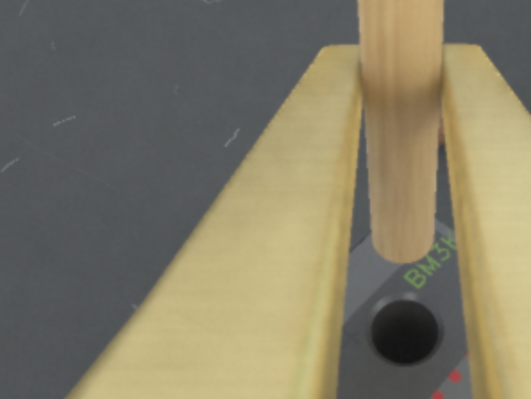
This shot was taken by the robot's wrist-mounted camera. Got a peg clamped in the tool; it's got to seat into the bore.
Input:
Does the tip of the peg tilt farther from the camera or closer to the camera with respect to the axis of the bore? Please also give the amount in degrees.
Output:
0 deg

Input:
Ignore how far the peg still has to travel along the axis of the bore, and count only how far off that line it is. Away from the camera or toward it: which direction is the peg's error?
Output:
Away from the camera.

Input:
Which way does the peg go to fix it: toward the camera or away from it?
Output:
Toward the camera, 9 mm.
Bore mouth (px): (404, 328)
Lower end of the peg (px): (402, 236)
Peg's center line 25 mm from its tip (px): (402, 145)
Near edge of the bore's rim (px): (404, 361)
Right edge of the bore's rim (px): (438, 328)
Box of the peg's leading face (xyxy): [372, 210, 433, 263]
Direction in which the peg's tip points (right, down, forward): [0.01, 0.73, 0.69]
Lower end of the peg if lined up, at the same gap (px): (404, 284)
